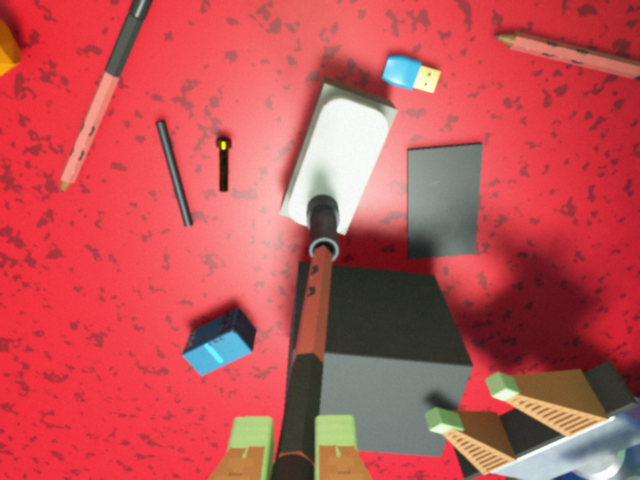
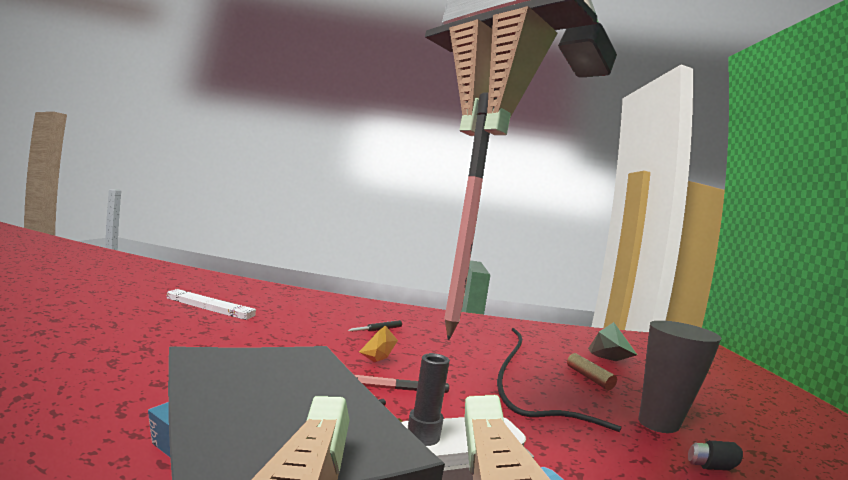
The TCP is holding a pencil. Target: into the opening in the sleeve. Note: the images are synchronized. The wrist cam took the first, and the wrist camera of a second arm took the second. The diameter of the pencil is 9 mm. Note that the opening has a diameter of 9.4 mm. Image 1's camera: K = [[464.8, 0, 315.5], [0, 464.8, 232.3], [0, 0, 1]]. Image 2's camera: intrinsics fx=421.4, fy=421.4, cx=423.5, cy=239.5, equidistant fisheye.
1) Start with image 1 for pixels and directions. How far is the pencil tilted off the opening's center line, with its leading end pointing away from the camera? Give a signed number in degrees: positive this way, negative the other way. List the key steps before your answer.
If it were straight, the pencil would be seen about 28° from end-on
It's seen about 23° from end-on
Its back end leans 28 - 23 = 5° nearer to the camera, so its leading end points further from the camera
So: 5
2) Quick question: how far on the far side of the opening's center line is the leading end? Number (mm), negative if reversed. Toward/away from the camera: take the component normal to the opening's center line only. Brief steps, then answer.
Image 1: leading end at (323, 246), opening at (324, 251)
Image 2: leading end at (448, 340), opening at (435, 358)
Let g be the gap along the axis, d the offset away from image 1's camera, and s the offset to the right in image 1
s ≈ -0.2 mm
In image 1 it looks -2.2 mm out along the axis: 0.49 g + 0.87 d = -2.2
In image 2 it looks 10.0 mm out along the axis: 0.94 g - 0.25 d - 0.24 s = 10.0
Solving: g = 8.6 mm, d = -7.4 mm
So: -7.4
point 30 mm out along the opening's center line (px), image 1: (325, 286)
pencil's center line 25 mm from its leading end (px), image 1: (320, 270)
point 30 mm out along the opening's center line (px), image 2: (444, 301)
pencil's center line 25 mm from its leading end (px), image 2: (456, 292)
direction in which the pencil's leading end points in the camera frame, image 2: [-0.17, 0.99, -0.03]
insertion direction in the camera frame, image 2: [-0.14, 0.99, 0.08]
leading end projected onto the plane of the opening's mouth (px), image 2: (445, 355)
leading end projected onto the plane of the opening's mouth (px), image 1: (323, 237)
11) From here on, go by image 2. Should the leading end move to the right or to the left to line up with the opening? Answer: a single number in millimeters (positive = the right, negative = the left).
-4.9
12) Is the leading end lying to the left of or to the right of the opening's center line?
right
